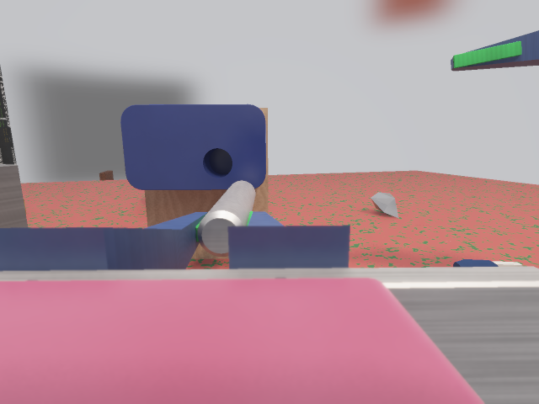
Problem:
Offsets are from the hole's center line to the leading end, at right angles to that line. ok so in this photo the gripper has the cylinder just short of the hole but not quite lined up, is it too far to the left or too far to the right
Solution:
too far to the right

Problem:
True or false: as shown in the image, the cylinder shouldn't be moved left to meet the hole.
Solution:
False

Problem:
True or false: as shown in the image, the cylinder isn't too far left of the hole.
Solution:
True

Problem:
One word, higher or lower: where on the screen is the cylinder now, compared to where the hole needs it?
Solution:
lower
